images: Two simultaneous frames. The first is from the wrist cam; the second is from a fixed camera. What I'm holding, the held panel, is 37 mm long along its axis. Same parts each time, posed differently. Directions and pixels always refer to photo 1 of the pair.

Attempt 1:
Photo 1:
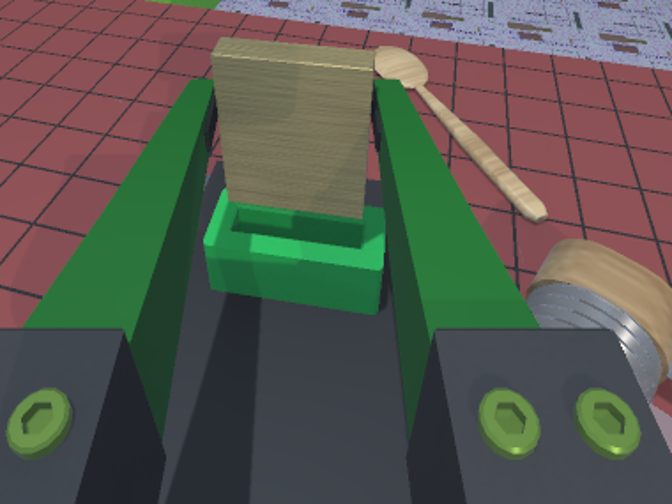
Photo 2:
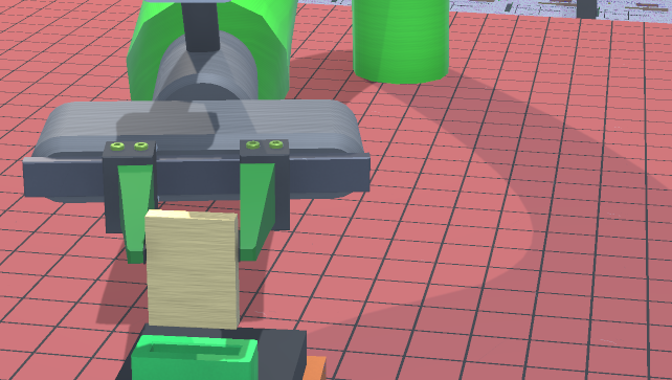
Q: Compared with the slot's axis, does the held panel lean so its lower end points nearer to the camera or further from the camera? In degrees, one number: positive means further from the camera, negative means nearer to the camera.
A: 0

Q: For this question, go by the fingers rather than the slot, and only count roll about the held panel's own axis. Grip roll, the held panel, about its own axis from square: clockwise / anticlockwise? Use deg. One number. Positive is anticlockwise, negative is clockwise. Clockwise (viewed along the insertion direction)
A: -10

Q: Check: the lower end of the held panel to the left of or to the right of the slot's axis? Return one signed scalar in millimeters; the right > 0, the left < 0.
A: 0

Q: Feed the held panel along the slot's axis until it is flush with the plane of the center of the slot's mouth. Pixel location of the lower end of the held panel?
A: (297, 226)

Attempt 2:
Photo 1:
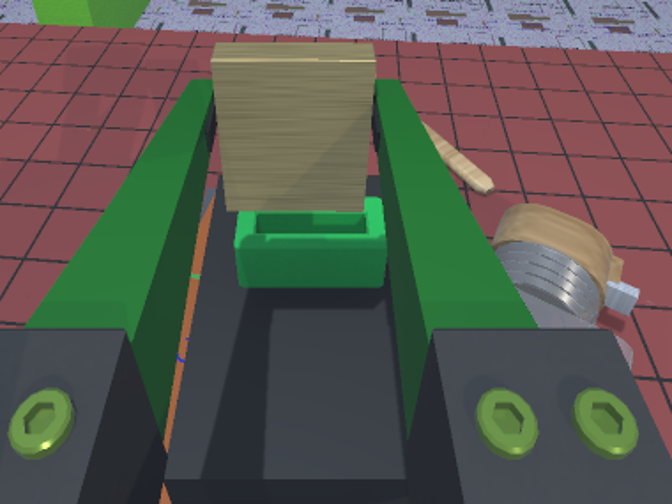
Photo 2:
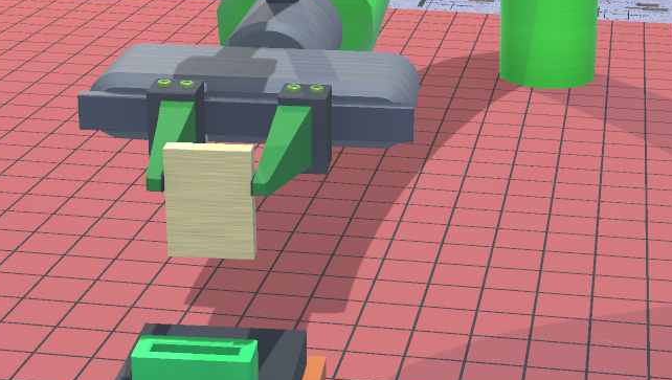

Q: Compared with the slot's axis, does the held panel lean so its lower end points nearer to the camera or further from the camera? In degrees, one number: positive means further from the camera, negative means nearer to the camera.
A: -1

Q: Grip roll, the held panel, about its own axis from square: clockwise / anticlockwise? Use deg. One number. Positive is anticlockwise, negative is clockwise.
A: 0

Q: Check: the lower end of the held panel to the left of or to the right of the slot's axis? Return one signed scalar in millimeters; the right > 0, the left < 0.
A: -4

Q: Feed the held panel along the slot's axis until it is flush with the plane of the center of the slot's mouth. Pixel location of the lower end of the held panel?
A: (297, 276)
